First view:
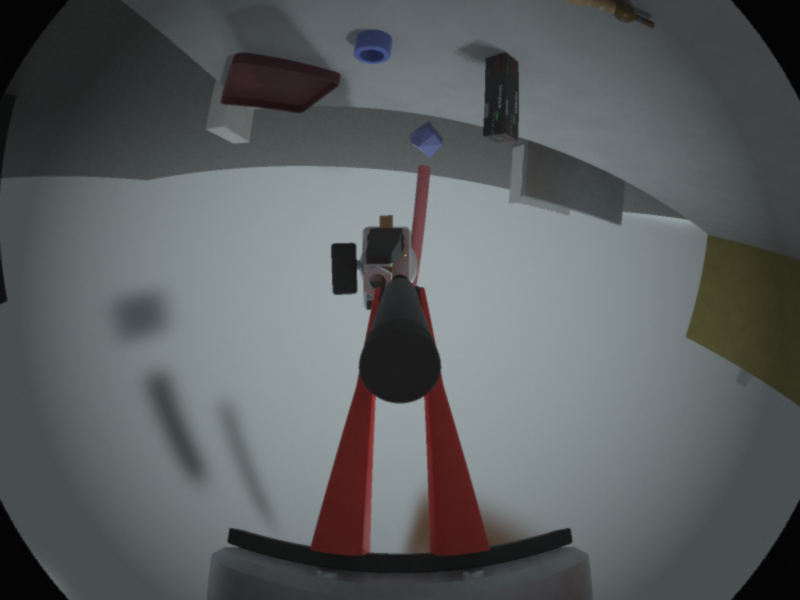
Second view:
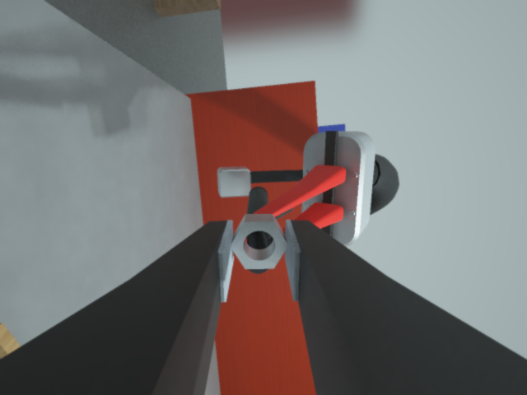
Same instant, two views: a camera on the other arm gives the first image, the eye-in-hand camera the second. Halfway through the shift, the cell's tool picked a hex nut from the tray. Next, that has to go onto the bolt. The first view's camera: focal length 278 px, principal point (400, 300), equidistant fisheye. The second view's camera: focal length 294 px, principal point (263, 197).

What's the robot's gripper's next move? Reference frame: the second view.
Shift the hex nut 15.2 mm away from the viewer. Then push it straight on.

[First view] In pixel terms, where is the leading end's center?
(377, 282)

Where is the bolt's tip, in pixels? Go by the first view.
(400, 283)

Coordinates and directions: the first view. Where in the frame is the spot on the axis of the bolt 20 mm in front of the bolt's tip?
(400, 279)

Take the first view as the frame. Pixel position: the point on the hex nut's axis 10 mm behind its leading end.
(378, 280)

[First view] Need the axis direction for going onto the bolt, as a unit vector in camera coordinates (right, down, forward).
[0.00, 0.19, -0.98]

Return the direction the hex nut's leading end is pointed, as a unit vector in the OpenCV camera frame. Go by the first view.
[0.00, 0.19, -0.98]

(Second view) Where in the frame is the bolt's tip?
(258, 262)

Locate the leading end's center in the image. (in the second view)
(259, 235)

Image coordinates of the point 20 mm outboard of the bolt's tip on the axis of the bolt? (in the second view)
(258, 286)

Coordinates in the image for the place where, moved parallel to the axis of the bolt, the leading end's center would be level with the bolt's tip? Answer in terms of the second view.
(259, 230)

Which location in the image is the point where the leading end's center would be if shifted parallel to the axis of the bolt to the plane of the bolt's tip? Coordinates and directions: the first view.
(376, 284)
